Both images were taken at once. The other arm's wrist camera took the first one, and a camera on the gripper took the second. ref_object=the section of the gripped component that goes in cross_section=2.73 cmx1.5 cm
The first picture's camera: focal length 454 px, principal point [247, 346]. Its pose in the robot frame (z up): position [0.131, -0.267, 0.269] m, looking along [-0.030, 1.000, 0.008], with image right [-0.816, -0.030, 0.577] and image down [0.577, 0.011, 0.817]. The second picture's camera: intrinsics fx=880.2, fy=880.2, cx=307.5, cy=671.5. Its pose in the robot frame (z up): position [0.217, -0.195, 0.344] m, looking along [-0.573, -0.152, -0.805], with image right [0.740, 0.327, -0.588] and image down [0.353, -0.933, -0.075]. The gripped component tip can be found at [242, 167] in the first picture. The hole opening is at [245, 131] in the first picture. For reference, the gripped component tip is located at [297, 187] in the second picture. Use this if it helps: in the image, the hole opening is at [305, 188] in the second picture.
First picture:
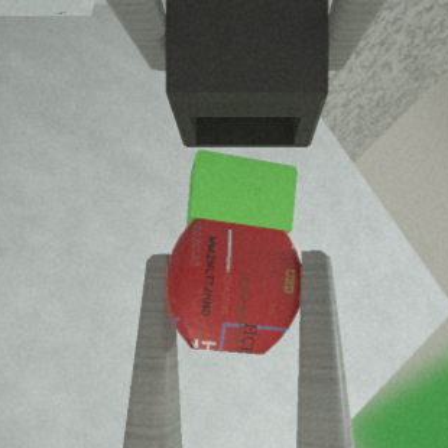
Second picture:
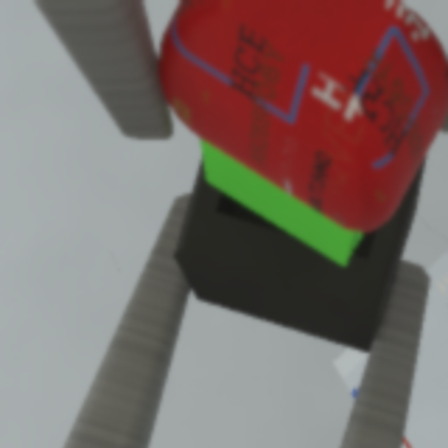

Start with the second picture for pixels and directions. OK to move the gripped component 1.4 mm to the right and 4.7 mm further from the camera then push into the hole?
Not yet. Tilt the gripped component's back end 5° to the left and 2° further from the camera, pivoting on its leading end. Turn it 12° anticlockwise, as seen from its back end. Then make that move, and guide it straight in.
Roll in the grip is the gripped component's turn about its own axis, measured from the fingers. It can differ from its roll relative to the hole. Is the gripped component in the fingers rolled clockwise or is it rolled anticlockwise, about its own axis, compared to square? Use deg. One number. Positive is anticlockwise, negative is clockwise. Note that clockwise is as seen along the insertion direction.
-31
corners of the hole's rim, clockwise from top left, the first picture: [189, 117], [300, 117], [294, 144], [196, 144]
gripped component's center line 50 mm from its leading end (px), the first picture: [226, 346]
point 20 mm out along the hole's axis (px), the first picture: [245, 201]
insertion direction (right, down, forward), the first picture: [0.00, -1.00, -0.03]
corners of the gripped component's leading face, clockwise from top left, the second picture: [252, 107], [383, 190], [342, 265], [211, 184]
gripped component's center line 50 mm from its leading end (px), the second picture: [311, 12]
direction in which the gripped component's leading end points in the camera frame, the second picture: [-0.04, -0.14, 0.99]
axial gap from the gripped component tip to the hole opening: 11.8 mm
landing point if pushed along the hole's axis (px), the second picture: [301, 215]
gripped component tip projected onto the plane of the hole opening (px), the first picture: [242, 123]
